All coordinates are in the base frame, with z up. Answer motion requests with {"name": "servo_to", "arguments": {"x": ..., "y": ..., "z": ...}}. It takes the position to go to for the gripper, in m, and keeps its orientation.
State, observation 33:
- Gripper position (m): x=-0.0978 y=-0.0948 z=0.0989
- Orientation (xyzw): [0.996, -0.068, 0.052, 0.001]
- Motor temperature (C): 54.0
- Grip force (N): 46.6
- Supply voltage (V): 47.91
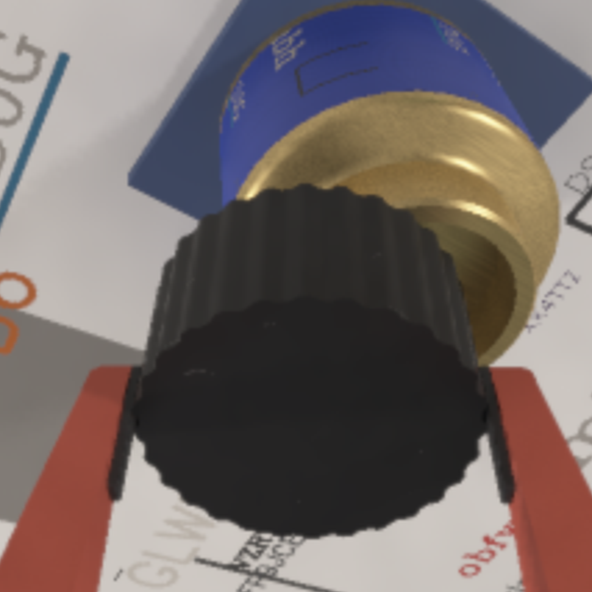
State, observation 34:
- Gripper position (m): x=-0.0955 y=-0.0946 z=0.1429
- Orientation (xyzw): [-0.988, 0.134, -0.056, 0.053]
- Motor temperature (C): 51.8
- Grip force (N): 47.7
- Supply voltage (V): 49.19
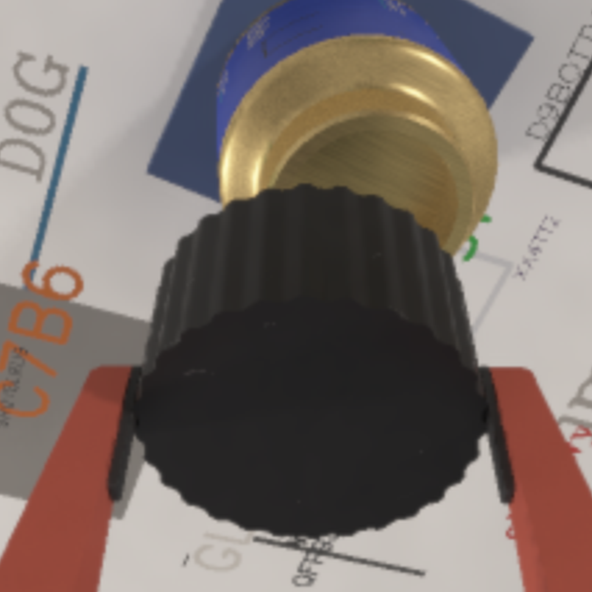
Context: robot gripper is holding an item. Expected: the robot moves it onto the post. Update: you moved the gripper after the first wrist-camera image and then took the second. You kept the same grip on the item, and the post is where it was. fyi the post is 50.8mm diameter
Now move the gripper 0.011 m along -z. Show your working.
Now at x=-0.0955 y=-0.0946 z=0.1429
Move by x=0.0000 y=0.0000 z=-0.0110
x: -0.0955 + 0.0000 = -0.0955
y: -0.0946 + 0.0000 = -0.0946
z: 0.1429 - 0.0110 = 0.1319
=> {"name": "servo_to", "arguments": {"x": -0.0955, "y": -0.0946, "z": 0.1319}}
